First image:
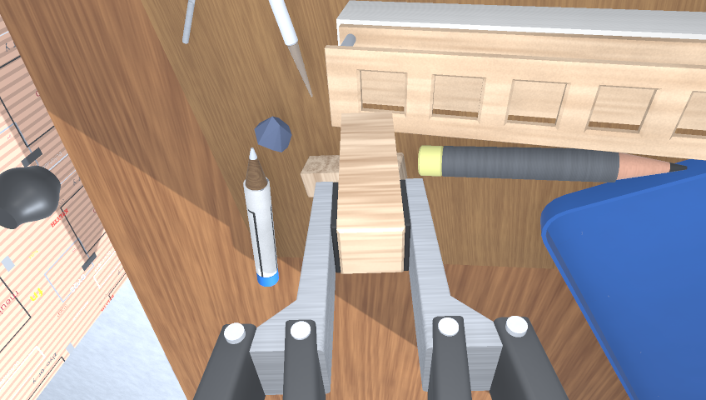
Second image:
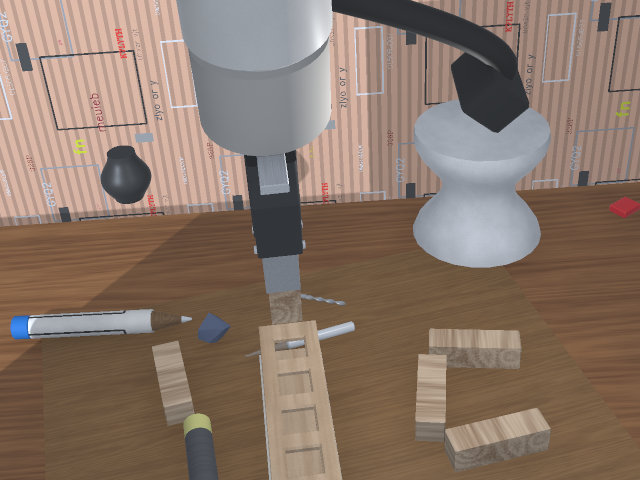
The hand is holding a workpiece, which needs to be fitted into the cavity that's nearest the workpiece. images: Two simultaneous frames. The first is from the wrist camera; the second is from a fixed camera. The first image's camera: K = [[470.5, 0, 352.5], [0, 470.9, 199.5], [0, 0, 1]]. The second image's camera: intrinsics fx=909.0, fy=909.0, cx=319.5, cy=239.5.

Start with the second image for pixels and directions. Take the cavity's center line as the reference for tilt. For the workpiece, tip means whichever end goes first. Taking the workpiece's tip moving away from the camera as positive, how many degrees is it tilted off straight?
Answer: 13°
